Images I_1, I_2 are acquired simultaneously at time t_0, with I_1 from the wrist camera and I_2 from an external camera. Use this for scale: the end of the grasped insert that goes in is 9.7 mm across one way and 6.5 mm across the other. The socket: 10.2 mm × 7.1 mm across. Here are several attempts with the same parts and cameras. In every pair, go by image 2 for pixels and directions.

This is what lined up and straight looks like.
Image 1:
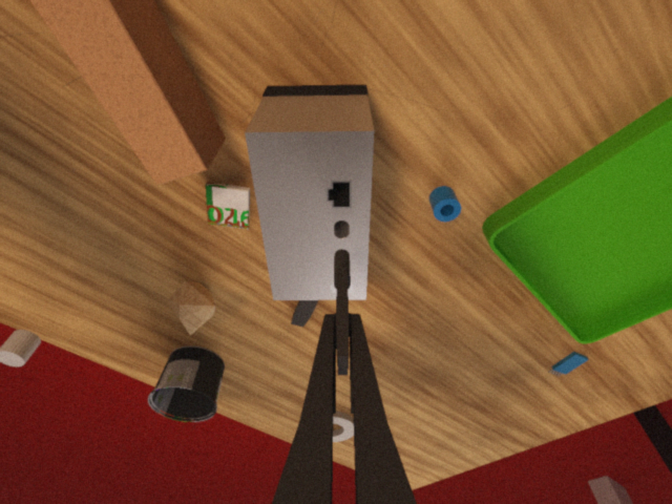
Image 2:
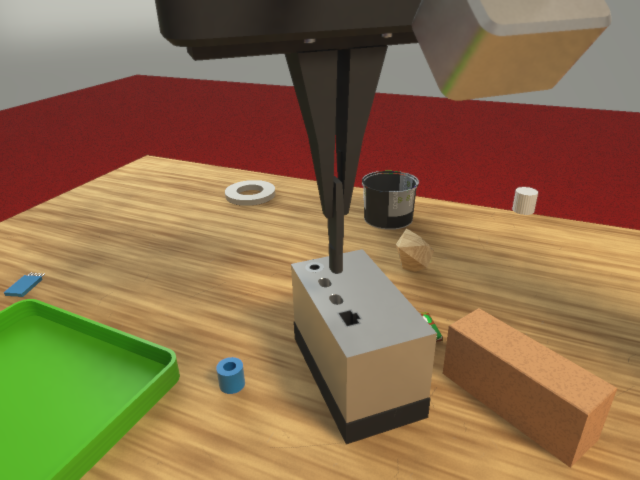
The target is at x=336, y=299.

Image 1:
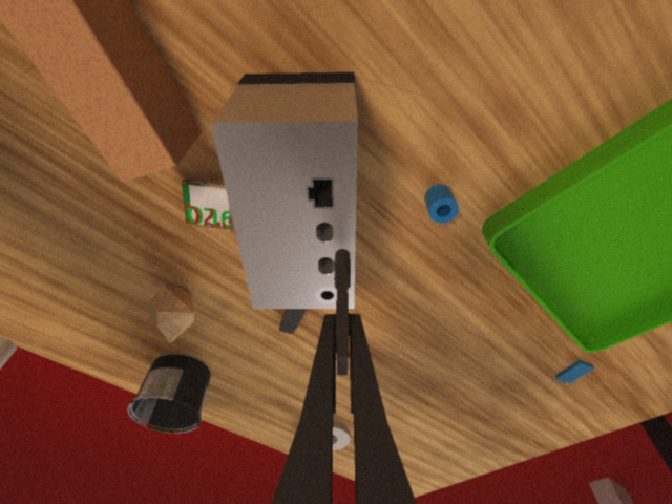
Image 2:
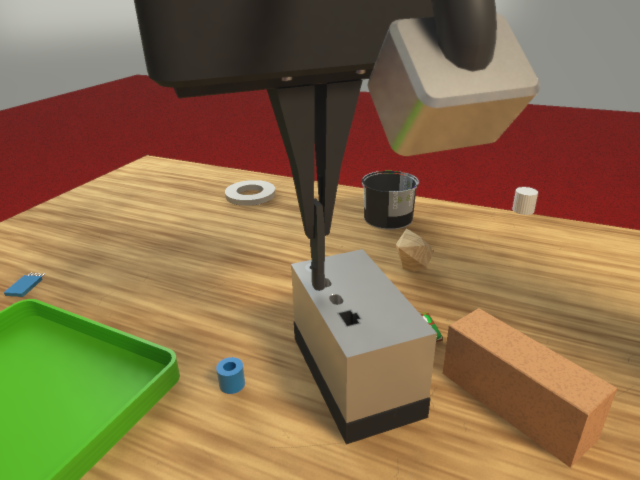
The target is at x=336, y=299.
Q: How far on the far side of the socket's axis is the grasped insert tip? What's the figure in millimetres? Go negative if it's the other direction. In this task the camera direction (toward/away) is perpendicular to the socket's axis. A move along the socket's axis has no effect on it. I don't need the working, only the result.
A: 6.3
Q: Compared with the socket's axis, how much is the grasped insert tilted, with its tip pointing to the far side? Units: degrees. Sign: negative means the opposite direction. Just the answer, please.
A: 0
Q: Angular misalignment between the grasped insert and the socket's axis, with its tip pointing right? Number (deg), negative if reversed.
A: 0
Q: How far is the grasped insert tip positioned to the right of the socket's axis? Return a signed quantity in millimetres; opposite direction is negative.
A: -10.1
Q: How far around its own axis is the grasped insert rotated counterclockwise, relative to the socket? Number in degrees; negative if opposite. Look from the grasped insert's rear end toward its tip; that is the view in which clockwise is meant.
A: 0
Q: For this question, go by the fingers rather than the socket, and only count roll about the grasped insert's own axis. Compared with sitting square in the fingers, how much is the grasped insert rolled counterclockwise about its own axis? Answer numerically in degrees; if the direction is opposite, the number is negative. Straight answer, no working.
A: 0
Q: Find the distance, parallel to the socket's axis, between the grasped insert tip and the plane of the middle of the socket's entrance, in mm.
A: 4.9 mm

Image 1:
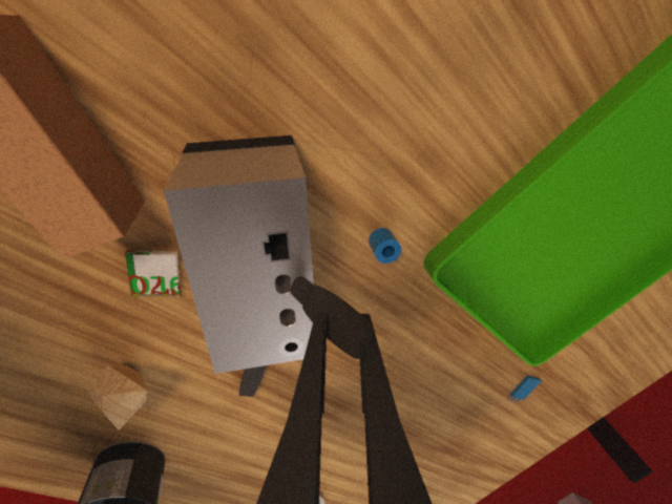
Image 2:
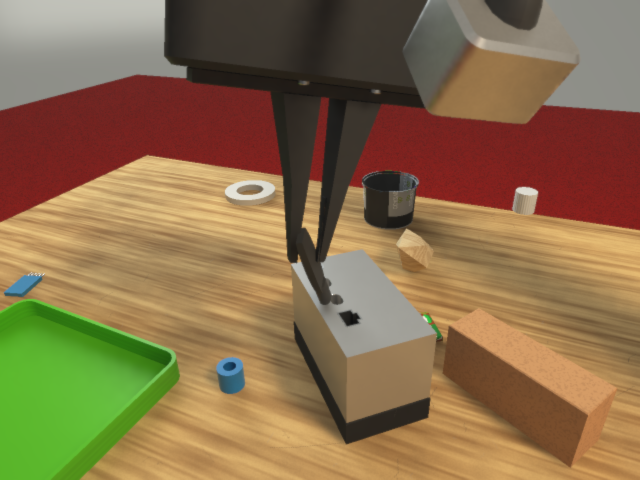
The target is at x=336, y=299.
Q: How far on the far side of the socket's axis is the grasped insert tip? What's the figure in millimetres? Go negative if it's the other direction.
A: -1.4
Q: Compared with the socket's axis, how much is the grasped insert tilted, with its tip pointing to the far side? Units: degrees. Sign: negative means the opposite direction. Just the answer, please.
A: 18
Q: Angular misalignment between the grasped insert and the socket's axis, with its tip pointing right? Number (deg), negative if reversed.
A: 12
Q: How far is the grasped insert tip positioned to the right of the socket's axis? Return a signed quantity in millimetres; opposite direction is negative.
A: -6.0
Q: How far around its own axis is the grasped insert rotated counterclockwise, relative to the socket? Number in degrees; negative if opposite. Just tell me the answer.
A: -31
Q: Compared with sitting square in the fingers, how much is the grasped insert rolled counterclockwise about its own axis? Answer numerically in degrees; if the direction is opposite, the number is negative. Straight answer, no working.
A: -25
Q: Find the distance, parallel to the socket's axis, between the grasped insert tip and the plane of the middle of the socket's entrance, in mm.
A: 1.8 mm

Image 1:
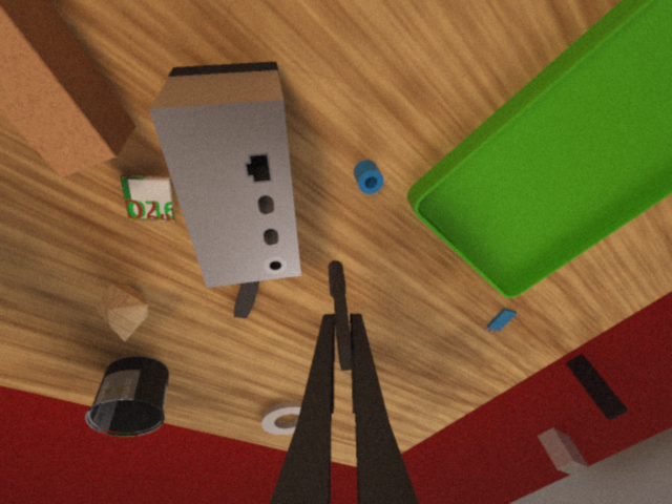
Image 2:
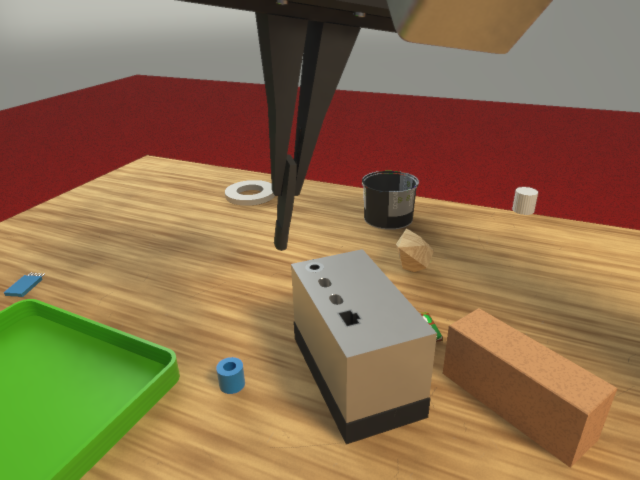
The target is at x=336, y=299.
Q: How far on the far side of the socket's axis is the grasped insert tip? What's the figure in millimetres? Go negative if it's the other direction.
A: 6.7
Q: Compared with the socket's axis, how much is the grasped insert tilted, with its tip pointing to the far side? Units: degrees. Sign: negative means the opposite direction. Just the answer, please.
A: 8
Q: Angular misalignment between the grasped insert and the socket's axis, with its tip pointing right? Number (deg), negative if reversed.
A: -9
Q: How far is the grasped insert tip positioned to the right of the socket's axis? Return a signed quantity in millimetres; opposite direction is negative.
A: -30.2
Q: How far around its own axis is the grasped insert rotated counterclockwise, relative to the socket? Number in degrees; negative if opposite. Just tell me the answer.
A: 0
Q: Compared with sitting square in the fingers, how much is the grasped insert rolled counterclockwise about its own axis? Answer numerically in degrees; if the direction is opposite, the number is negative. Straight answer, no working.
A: 1
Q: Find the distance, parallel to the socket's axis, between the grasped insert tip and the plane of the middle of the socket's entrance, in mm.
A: 33.1 mm
